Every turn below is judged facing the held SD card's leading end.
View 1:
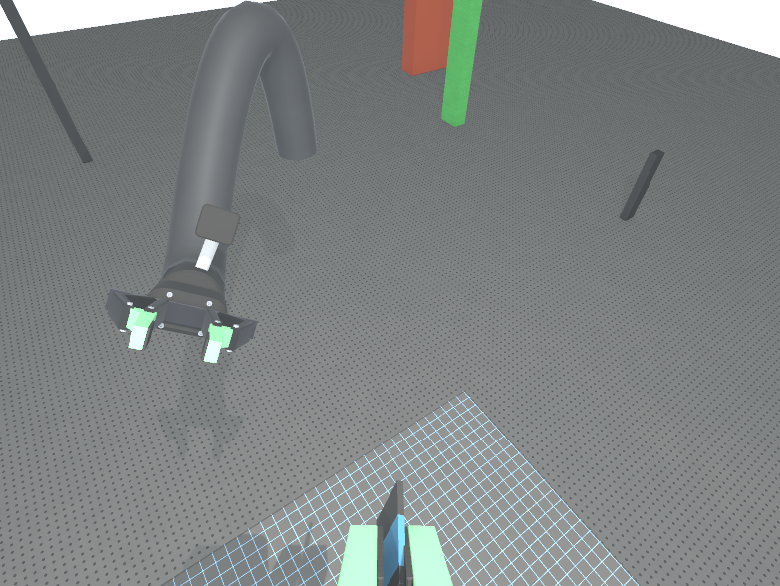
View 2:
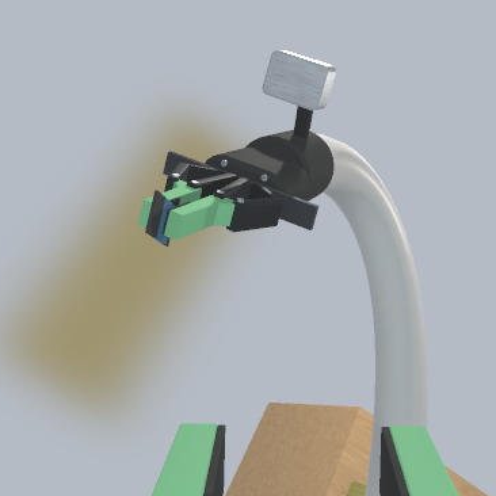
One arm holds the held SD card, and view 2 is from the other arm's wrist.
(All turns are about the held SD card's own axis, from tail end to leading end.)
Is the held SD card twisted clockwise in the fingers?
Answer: No

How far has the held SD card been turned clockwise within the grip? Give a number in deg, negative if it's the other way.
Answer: -16
